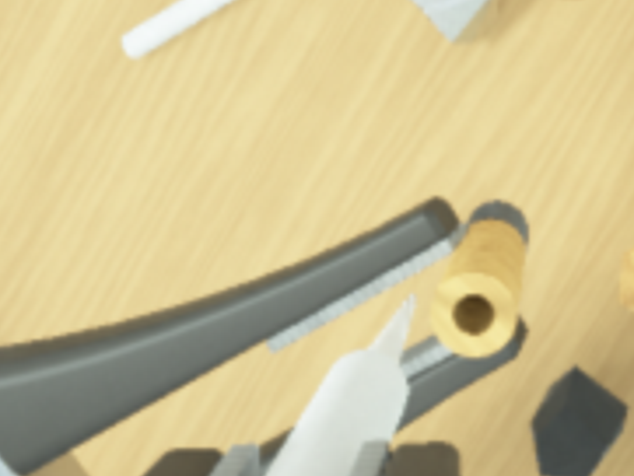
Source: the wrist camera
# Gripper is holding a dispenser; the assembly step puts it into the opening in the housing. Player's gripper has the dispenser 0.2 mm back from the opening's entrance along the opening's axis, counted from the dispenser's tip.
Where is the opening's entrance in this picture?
[473, 314]

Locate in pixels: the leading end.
[413, 296]

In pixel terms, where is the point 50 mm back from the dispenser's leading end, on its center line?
[366, 390]

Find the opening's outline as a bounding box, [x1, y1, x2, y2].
[452, 293, 495, 335]

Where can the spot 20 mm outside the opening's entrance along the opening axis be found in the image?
[464, 348]

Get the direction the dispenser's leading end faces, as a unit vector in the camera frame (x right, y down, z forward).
[0.00, -0.19, 0.98]

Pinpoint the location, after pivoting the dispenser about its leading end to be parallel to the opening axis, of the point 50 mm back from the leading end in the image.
[366, 390]

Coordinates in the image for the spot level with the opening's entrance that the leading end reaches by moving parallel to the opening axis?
[413, 296]

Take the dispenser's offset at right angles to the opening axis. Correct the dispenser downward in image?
Yes

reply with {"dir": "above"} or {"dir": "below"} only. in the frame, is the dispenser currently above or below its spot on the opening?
{"dir": "above"}

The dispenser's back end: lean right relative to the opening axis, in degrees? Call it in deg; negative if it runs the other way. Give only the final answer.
0
